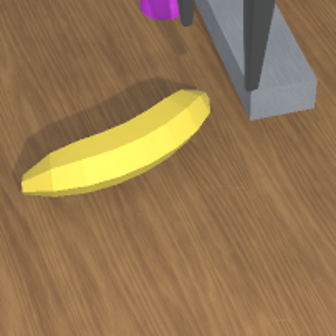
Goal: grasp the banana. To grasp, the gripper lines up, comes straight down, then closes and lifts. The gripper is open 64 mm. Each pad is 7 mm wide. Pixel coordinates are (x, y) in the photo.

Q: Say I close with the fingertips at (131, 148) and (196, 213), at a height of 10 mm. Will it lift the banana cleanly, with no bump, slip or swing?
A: No.
